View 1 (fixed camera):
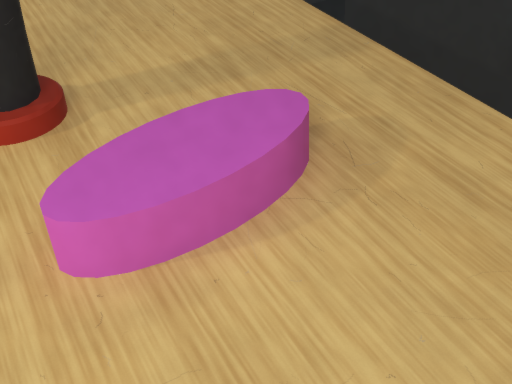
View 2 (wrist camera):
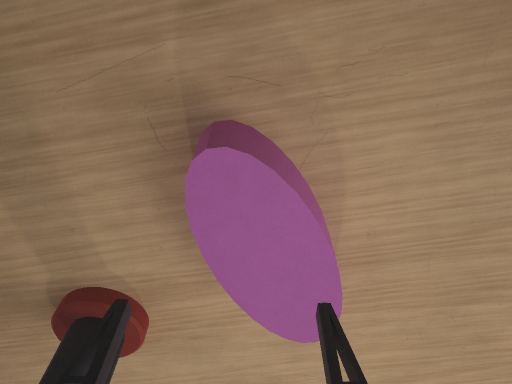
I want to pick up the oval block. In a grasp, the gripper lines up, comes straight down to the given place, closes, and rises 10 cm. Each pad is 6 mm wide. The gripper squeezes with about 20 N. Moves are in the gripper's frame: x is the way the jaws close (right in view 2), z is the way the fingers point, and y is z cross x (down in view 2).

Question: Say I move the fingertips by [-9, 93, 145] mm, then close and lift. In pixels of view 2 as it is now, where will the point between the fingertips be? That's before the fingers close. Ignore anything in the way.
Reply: [232, 235]

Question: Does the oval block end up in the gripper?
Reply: No.

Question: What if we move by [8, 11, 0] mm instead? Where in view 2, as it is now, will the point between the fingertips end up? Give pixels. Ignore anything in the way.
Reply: [247, 328]
